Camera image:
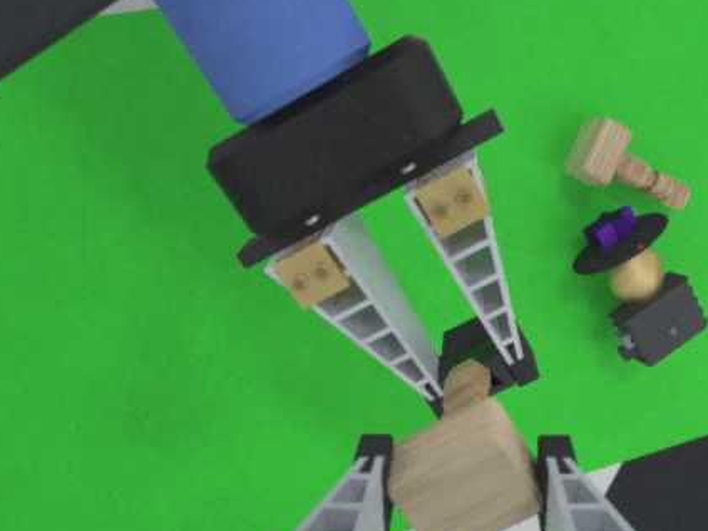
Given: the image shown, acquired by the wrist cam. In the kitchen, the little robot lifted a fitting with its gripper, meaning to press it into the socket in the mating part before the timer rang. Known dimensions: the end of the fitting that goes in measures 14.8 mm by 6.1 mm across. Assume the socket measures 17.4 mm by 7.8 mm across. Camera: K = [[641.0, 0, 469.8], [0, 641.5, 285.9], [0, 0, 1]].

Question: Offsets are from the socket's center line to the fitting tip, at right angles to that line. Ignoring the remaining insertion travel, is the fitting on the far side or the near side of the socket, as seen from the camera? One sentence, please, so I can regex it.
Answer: It is on the near side.

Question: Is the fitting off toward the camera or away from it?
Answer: toward

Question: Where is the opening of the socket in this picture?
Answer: (477, 384)

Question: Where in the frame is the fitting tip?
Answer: (466, 366)

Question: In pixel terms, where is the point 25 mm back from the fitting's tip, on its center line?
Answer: (465, 403)

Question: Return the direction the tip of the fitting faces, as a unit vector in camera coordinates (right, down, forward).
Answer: [0.00, -0.34, 0.94]

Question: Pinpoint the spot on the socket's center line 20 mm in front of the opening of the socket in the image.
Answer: (478, 414)

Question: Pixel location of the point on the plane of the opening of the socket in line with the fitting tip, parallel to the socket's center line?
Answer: (466, 364)

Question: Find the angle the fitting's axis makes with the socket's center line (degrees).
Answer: 0.0
